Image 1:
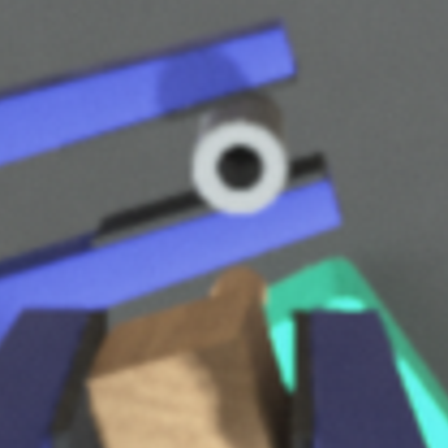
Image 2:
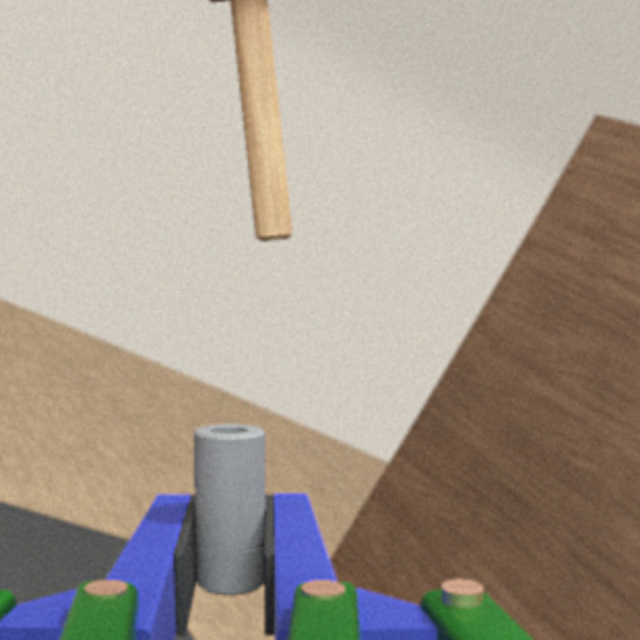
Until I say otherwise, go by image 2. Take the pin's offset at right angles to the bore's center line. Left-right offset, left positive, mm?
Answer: -7 mm

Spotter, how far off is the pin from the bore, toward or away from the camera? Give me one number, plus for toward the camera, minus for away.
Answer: +2 mm

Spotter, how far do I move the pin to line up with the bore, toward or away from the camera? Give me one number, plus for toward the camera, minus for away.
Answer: -2 mm

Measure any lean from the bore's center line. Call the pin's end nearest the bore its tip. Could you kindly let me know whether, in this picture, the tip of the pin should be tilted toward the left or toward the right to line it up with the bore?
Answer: The tip should be tilted toward the left.
